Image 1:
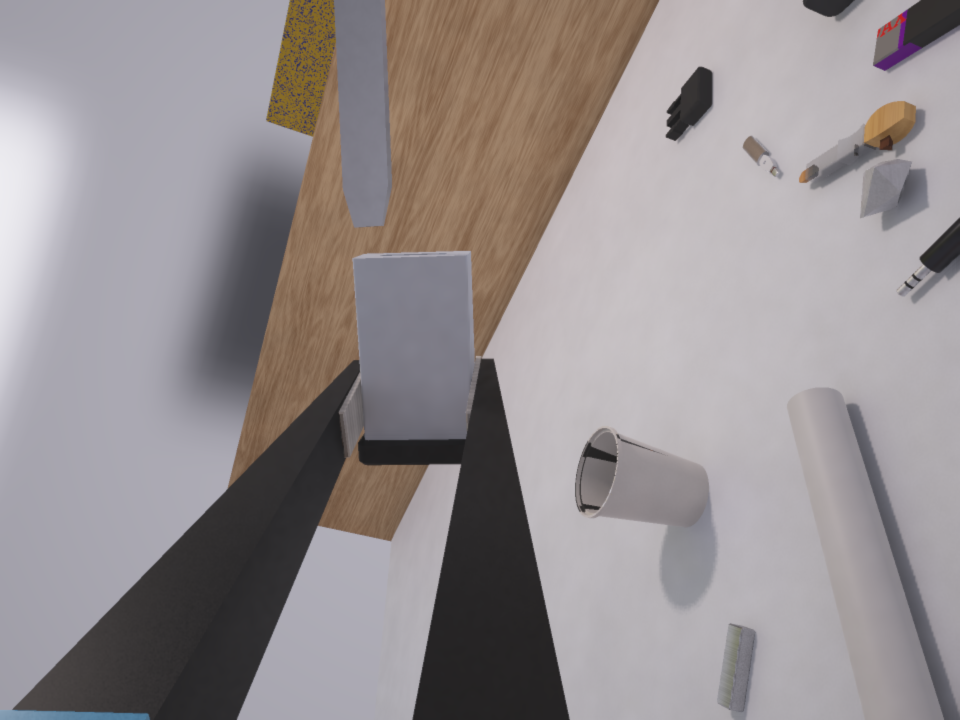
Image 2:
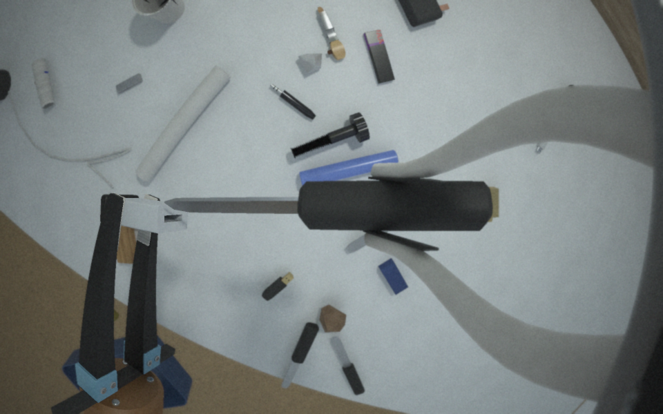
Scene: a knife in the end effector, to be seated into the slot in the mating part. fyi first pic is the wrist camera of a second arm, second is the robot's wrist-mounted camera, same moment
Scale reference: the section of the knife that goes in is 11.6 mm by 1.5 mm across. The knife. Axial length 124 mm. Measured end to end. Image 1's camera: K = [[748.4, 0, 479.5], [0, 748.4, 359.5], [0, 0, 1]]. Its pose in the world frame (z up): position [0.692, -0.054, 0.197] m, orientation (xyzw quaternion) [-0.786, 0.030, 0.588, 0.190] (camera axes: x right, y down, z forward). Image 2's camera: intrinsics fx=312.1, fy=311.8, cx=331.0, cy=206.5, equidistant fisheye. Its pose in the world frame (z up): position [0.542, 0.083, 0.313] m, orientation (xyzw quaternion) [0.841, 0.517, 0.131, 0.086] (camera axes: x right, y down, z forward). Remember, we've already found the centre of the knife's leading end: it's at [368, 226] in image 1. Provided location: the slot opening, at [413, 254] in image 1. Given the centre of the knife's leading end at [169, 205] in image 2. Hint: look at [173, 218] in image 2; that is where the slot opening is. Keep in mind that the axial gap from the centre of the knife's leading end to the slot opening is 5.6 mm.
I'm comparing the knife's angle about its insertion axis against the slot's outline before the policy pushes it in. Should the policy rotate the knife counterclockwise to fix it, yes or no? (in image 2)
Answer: Yes.
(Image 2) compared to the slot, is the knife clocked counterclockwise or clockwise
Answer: clockwise
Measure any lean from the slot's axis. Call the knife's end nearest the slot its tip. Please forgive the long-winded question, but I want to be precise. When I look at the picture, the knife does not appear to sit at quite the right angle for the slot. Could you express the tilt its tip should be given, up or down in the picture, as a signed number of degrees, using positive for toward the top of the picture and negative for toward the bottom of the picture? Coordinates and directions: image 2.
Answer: +6°
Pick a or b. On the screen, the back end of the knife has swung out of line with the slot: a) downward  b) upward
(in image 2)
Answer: b
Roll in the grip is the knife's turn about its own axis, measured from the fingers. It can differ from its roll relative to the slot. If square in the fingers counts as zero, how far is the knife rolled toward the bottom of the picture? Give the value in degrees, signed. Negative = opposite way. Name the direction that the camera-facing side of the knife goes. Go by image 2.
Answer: -26
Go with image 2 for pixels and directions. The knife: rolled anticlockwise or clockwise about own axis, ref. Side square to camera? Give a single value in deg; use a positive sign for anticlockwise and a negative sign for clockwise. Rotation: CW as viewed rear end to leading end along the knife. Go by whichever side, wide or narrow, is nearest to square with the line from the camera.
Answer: -24
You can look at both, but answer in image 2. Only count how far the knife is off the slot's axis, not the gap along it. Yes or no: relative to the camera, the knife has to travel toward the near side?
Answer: No
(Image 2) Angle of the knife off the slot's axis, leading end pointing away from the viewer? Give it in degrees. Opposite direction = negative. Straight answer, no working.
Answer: 1
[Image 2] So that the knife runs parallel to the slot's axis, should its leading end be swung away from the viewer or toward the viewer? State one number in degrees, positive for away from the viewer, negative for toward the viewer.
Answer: -1
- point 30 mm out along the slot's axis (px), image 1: [405, 98]
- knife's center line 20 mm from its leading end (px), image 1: [364, 128]
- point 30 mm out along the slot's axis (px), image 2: [227, 226]
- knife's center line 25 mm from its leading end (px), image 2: [217, 205]
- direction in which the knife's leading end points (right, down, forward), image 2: [-0.98, 0.00, 0.19]
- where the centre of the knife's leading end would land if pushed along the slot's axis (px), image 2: [160, 204]
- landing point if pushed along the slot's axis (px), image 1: [370, 253]
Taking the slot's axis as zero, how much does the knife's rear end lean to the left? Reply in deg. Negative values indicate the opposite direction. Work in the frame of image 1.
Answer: -1
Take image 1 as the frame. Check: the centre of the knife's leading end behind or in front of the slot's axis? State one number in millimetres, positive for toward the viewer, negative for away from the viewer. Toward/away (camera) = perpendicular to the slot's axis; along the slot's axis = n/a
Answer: -8.4
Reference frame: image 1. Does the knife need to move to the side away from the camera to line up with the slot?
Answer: No
